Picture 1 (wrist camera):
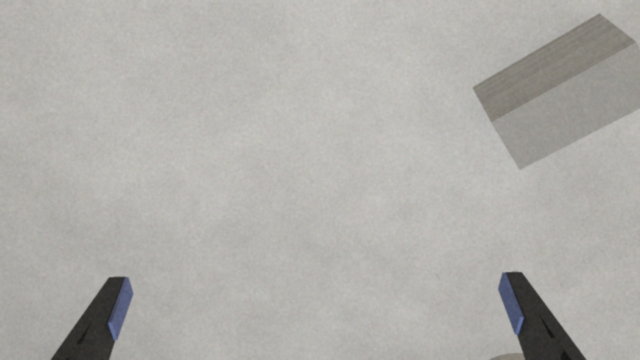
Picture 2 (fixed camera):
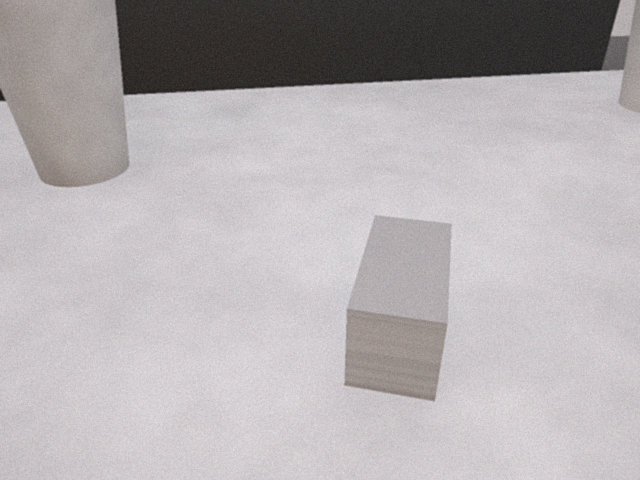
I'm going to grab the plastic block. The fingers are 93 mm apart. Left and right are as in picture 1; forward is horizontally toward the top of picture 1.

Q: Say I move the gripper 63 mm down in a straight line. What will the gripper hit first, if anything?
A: Nothing
